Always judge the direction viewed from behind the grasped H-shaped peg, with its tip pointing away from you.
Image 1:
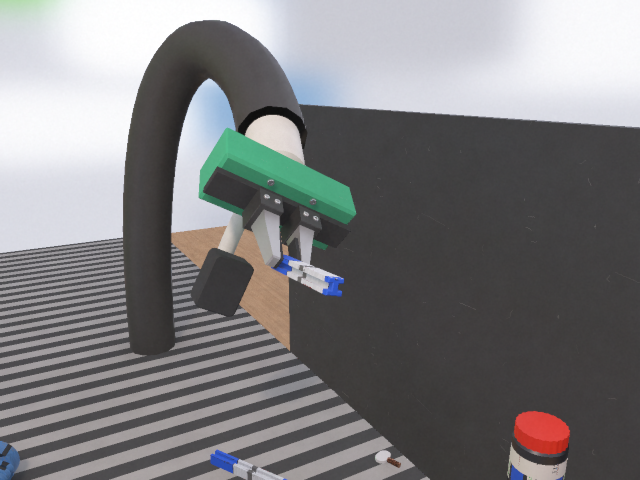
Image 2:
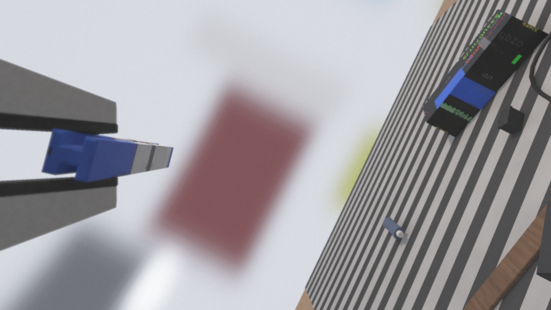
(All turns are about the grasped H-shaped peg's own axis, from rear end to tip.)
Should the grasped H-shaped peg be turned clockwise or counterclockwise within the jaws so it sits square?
Counterclockwise

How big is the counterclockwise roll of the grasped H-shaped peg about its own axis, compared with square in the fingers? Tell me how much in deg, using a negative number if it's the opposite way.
-14
